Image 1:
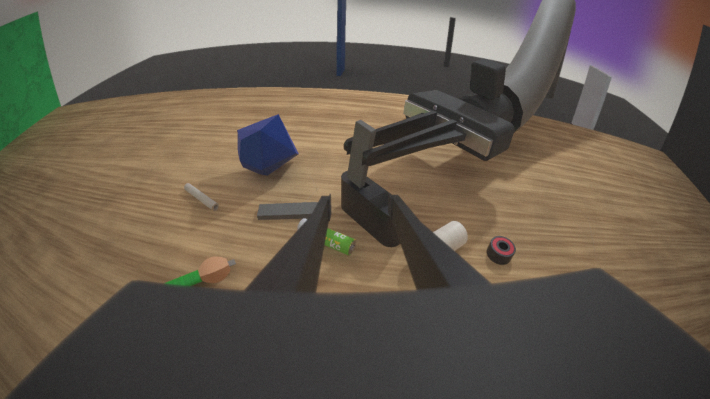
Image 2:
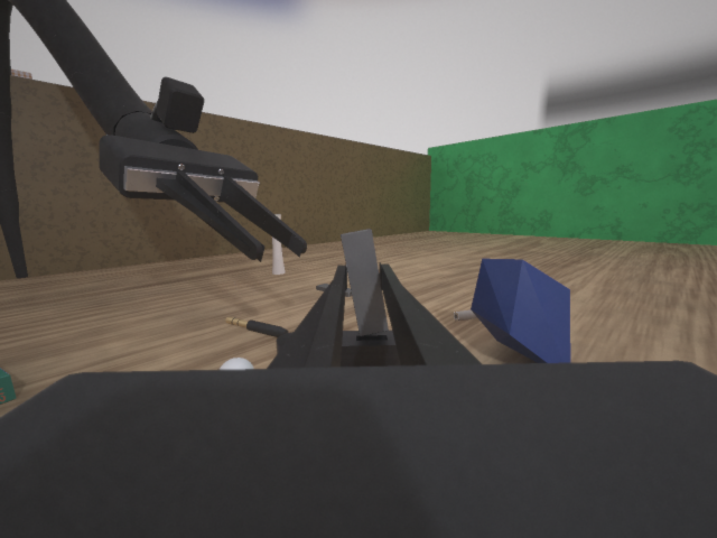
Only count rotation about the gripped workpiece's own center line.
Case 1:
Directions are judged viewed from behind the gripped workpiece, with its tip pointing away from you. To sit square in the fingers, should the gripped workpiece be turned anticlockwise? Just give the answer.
No

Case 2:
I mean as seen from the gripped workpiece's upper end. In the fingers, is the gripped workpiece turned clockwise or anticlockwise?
Anticlockwise

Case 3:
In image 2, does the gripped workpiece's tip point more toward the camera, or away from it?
Away

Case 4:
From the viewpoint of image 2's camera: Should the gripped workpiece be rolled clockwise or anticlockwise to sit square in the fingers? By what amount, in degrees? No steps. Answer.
5° clockwise
